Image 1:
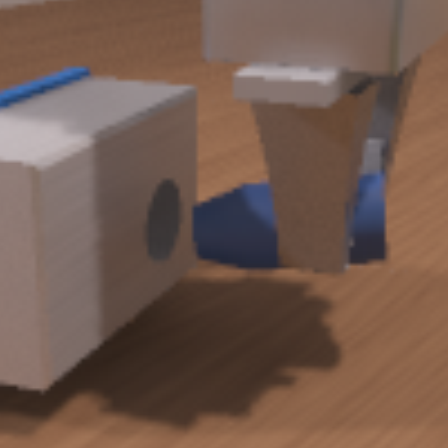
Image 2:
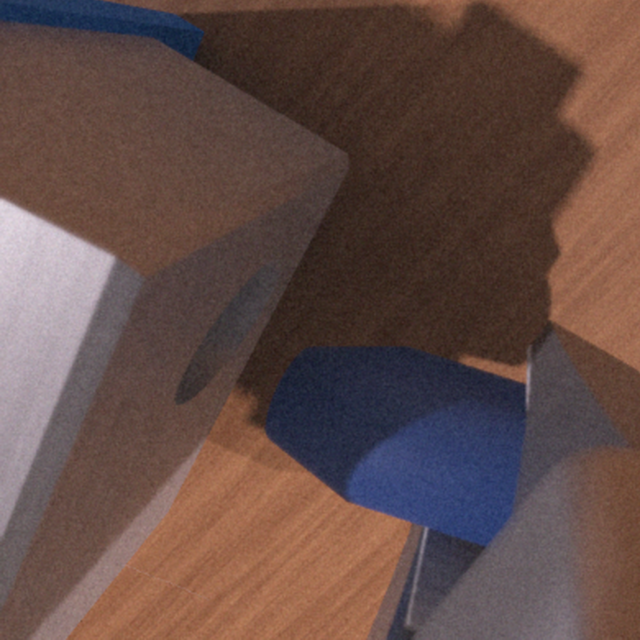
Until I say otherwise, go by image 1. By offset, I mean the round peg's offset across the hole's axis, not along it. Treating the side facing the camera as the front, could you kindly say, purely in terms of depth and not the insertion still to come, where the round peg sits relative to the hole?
In front of it
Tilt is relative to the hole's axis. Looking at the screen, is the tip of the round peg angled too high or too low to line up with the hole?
Too low
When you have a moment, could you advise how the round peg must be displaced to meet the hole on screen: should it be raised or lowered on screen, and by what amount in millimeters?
Raised, 1 mm
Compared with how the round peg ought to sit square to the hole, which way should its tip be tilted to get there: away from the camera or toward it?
Away from the camera
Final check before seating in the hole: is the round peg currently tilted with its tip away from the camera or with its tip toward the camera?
It is tilted with its tip 13° toward the camera.
